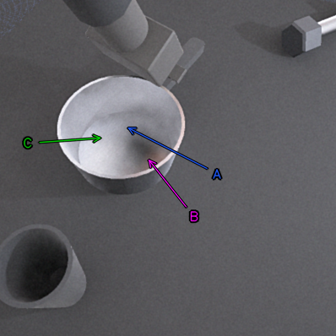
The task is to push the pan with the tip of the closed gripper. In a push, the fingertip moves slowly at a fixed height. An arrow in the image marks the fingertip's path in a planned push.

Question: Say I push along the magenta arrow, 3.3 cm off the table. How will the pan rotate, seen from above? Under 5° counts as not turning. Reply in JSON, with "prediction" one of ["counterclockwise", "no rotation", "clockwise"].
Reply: {"prediction": "no rotation"}
